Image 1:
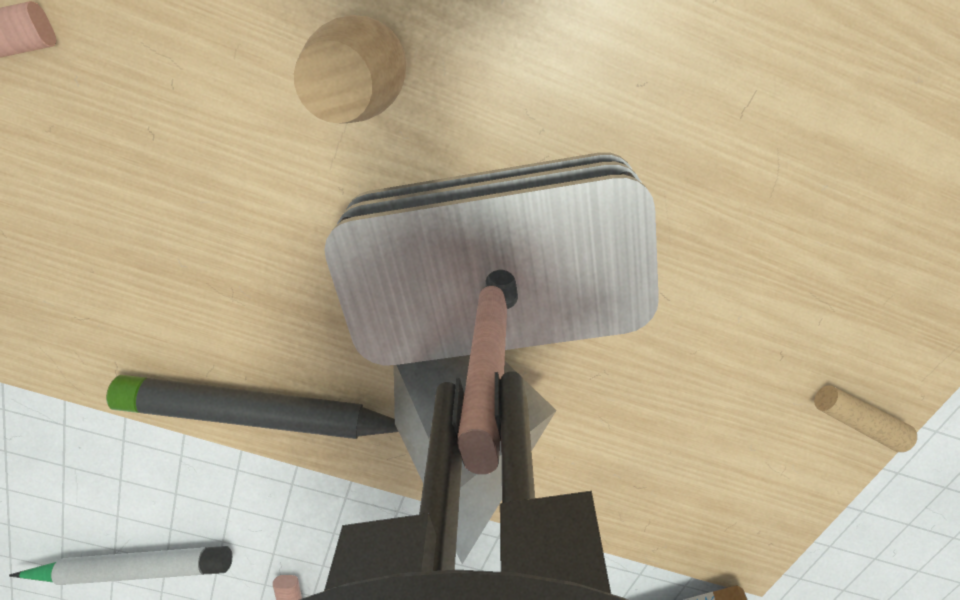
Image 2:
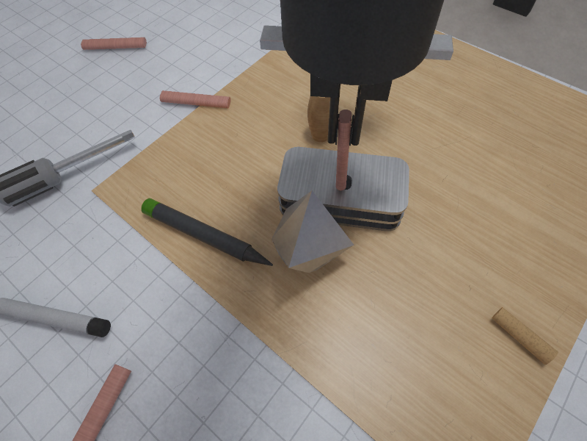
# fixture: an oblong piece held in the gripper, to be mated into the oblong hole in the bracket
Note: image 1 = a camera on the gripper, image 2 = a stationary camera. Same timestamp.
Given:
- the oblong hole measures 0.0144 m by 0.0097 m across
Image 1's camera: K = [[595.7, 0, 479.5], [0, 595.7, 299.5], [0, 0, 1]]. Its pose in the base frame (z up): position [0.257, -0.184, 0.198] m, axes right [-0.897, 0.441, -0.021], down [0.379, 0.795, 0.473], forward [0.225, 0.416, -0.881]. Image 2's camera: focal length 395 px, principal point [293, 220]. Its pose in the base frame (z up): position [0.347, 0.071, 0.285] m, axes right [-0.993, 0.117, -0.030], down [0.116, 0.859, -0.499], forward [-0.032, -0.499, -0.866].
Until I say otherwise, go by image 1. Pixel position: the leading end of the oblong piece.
[493, 303]
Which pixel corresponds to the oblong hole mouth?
[501, 290]
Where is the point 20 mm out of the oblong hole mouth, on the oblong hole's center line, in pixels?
[502, 321]
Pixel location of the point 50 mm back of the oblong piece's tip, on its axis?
[483, 396]
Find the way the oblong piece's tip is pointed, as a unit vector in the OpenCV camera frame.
[0.07, -0.45, 0.89]
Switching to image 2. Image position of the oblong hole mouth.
[345, 182]
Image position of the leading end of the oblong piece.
[341, 184]
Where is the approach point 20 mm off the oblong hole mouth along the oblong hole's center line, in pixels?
[347, 166]
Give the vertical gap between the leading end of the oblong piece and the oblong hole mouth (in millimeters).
2 mm
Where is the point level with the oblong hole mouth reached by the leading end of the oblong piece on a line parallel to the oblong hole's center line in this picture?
[340, 185]
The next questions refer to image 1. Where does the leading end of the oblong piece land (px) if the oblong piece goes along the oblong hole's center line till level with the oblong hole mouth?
[493, 301]
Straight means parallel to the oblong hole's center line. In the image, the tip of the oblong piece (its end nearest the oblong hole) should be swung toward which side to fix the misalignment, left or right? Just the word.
left
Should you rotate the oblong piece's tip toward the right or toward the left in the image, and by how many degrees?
Toward the left, 2°
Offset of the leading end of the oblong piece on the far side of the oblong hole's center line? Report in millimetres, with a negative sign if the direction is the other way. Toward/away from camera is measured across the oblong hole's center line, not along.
4
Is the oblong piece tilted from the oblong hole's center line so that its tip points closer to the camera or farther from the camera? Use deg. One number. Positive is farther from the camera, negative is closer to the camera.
2
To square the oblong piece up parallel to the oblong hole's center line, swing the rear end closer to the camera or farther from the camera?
farther
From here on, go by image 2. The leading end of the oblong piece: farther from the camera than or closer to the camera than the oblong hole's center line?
closer
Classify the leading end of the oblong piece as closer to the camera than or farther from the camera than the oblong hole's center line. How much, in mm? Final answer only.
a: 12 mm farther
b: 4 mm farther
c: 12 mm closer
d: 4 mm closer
d
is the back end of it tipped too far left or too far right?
left
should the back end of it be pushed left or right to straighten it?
right
